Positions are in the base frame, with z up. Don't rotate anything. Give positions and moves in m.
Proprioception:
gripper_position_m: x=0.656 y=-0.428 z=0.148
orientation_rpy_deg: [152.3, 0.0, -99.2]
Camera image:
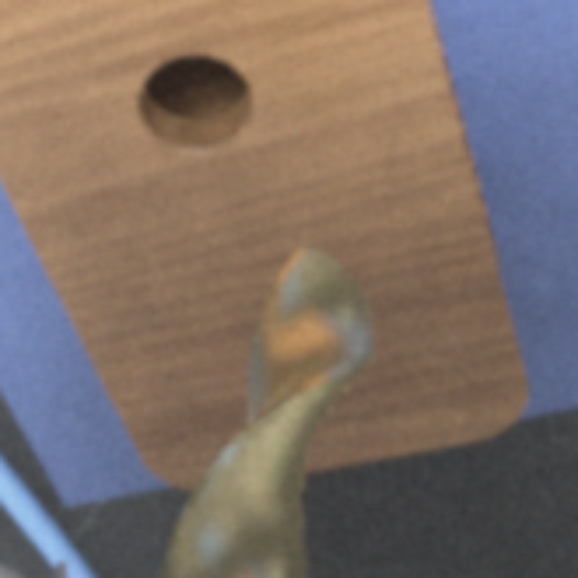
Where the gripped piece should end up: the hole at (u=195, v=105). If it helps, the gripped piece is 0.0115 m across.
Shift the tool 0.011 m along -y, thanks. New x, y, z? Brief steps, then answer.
Now at x=0.656 y=-0.428 z=0.148
Move by x=0.000 y=-0.011 z=0.000
x: 0.656 + 0.000 = 0.656
y: -0.428 - 0.011 = -0.439
z: 0.148 + 0.000 = 0.148
Final answer: x=0.656 y=-0.439 z=0.148
